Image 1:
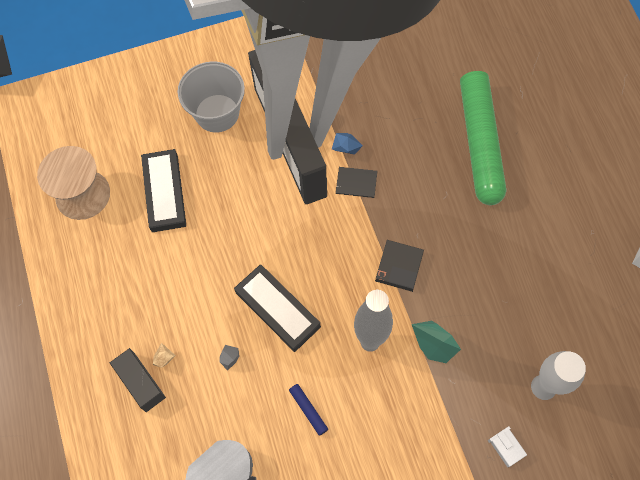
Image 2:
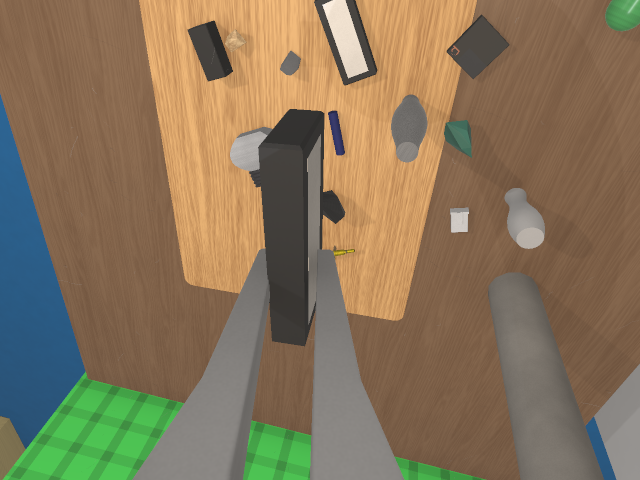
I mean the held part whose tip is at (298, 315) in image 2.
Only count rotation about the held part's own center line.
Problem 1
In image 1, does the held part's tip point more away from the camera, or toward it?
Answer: toward

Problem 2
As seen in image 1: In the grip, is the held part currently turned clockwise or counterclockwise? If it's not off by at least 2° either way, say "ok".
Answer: counterclockwise

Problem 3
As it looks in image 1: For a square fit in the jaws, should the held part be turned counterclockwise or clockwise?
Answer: clockwise

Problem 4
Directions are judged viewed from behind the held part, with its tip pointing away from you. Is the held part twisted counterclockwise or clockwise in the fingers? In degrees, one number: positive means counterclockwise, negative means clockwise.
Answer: -10

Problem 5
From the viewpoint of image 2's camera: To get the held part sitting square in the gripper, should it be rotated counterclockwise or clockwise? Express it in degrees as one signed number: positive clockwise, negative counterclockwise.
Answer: -10
